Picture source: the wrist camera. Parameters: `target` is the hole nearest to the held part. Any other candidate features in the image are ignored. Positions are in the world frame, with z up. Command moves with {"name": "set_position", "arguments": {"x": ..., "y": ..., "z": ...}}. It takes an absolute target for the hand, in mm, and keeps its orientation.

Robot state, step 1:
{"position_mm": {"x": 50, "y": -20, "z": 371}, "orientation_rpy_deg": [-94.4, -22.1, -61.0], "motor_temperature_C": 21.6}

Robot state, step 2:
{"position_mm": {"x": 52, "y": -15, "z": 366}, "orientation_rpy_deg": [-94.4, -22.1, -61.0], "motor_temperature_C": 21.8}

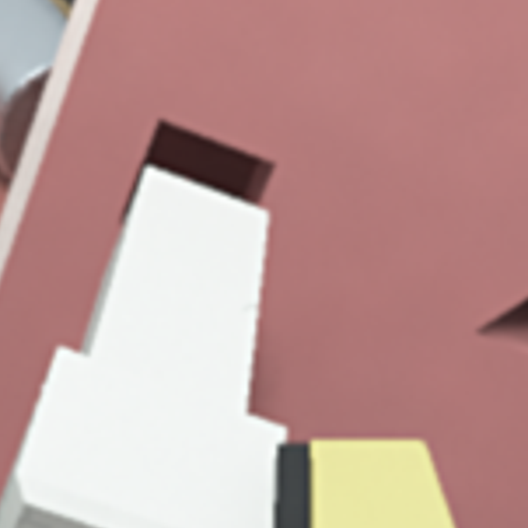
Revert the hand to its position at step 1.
{"name": "set_position", "arguments": {"x": 50, "y": -20, "z": 371}}
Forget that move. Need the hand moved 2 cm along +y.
{"name": "set_position", "arguments": {"x": 52, "y": 5, "z": 366}}
